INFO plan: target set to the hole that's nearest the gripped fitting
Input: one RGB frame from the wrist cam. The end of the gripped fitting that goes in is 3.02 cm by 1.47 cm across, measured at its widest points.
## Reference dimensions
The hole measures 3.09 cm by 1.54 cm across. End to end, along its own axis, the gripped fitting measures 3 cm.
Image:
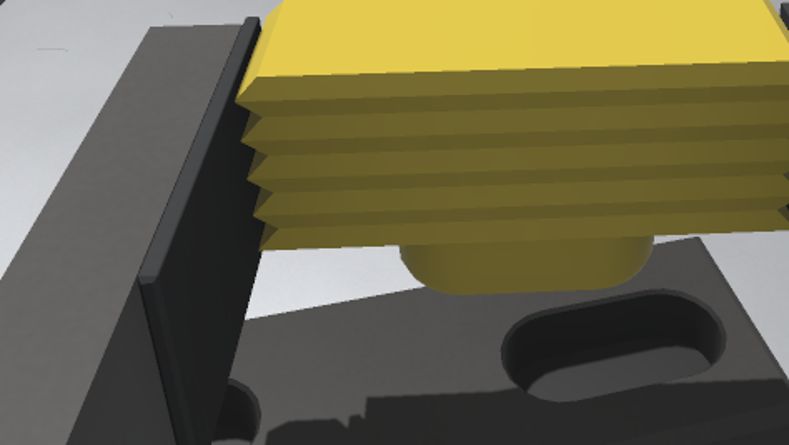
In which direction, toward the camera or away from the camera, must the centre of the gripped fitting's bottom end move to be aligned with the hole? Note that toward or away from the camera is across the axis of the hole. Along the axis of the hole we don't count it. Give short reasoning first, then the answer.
Lower end at (526, 250), hole at (614, 341)
Gap along the axis ≈ 24.0 mm
Pushed straight in, it lands at (526, 392)
Its miss has a component of 55.1 px toward the camera
Scale that way ≈ 5.87 px/mm
Offset = 55.1 / 5.87 = 9.4 mm
So: Away
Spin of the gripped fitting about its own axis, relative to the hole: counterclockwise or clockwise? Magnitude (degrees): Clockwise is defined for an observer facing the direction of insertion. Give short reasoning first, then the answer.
Across its lower end, its midline runs from (407, 254) to (644, 245)
Matched to the hole, that would run from (408, 271) to (638, 229)
So it's rolled about 11° clockwise
So: Clockwise, 11 degrees
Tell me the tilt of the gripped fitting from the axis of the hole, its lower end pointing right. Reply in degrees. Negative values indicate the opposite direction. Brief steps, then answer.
Lower end at (526, 250)
30 mm back along its center line: (526, 29)
If it were straight, that would be at (526, 29)
The difference has a component of 0.0 px left
At about 9.44 px/mm, that's 0.0 / 9.44 = 0.0 mm
Its tail end leans asin(0.0 / 30) = 0° that way
So: 0
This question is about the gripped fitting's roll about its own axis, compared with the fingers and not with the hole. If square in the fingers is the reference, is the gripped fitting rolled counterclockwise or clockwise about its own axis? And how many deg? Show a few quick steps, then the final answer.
Across its lower end, its midline runs from (407, 254) to (644, 245)
Square in the fingers, that would run from (407, 254) to (644, 245)
So it's rolled about 0°
So: 0 degrees
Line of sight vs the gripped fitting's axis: 49 degrees
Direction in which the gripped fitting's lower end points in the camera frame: [0.00, 0.89, 0.45]
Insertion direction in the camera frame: [0.00, 0.89, 0.45]
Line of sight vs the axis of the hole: 44 degrees
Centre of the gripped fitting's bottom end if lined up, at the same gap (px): (622, 203)
